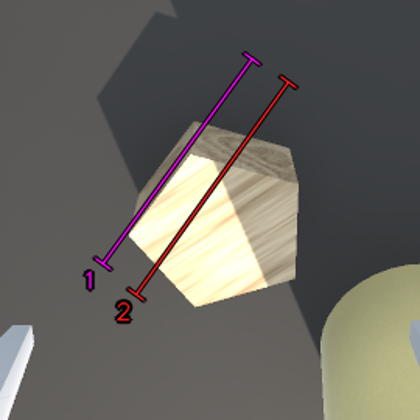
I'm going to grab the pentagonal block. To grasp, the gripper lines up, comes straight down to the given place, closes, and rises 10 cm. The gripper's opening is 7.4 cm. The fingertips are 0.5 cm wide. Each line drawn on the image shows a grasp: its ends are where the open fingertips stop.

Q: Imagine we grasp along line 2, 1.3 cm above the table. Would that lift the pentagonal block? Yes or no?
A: Yes
